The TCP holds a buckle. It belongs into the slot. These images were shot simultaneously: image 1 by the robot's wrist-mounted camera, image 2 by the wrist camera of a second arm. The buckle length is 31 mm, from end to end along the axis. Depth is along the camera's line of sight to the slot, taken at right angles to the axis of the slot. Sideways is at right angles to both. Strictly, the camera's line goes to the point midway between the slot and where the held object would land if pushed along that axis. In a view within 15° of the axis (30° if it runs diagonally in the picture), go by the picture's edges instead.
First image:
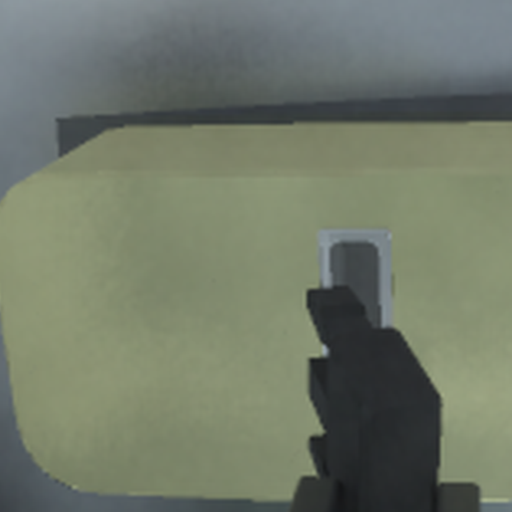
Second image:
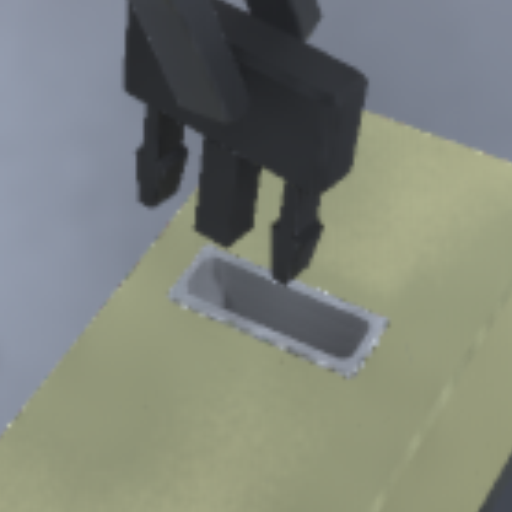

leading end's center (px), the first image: [328, 372]
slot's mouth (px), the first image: [357, 336]
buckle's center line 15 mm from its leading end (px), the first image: [360, 438]
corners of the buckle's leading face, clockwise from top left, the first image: [306, 289], [350, 284], [349, 446], [308, 452]
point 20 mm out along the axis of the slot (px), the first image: [342, 395]
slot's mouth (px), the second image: [275, 306]
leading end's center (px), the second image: [223, 232]
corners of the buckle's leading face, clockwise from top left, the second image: [136, 200], [164, 181], [310, 264], [285, 286]
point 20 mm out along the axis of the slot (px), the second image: [243, 219]
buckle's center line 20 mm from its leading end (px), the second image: [238, 106]
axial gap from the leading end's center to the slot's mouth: 1.82 cm
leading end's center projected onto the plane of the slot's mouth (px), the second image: [254, 310]
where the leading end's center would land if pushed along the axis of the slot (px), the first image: [343, 320]
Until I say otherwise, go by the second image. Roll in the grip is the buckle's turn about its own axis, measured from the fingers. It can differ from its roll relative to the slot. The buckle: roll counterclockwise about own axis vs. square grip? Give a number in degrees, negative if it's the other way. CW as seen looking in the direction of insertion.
-1.5
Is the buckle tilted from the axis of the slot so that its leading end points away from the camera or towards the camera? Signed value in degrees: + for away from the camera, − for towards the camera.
-6.6
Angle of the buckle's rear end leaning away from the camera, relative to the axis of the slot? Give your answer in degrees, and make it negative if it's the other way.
6.6
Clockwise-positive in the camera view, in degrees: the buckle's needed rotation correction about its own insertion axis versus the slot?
-2.4°
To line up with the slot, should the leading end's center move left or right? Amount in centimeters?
0.29 cm right
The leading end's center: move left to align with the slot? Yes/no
no
